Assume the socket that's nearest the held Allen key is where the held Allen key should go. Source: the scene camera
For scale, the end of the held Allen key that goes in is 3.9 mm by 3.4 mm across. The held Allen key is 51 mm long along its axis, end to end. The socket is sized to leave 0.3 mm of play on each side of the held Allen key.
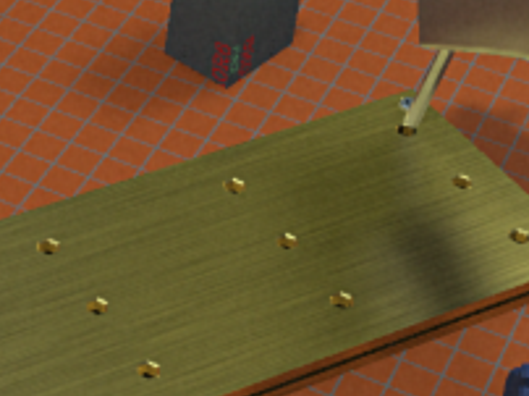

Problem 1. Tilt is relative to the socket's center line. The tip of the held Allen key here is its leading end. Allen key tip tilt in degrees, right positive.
-11
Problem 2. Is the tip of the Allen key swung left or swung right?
It's swung left.
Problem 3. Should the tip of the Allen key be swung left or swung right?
It should be swung right.
